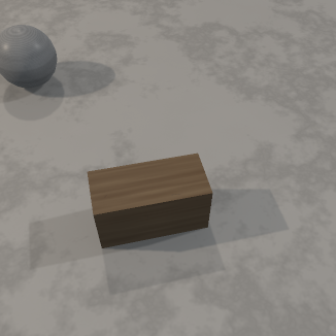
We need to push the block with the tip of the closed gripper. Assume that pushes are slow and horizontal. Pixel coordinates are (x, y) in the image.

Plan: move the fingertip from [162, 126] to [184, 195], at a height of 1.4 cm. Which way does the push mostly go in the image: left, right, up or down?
down

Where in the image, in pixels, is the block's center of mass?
[150, 200]

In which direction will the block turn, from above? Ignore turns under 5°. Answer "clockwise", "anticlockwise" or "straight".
clockwise
